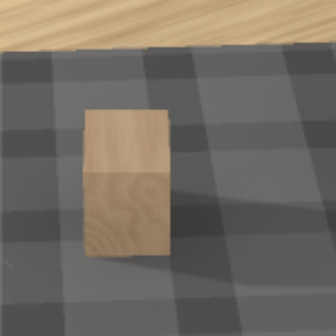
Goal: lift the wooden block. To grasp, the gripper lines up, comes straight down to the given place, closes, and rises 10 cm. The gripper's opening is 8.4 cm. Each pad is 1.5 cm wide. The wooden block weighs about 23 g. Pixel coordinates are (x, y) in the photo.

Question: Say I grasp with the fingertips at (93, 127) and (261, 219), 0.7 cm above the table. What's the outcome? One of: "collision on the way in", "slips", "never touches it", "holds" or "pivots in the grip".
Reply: slips
